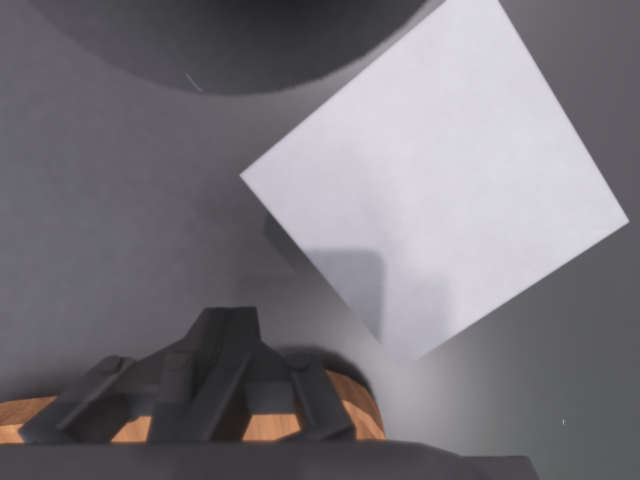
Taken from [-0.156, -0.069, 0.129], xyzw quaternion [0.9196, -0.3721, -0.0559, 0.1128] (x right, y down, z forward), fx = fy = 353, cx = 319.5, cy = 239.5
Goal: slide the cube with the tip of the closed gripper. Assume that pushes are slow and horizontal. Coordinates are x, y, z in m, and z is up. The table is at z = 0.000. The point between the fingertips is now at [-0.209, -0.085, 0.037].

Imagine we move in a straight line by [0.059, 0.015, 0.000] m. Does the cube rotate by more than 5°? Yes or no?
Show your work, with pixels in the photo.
The push goes from [233, 321] to [347, 130].
In the photo, it goes mostly up.
The center of mass is at [405, 184]. Projected to the push's height, it's at [412, 188].
The push's line passes left of the center of mass.
Pushing up, left of the center of mass, turns it clockwise.
Answer: Yes
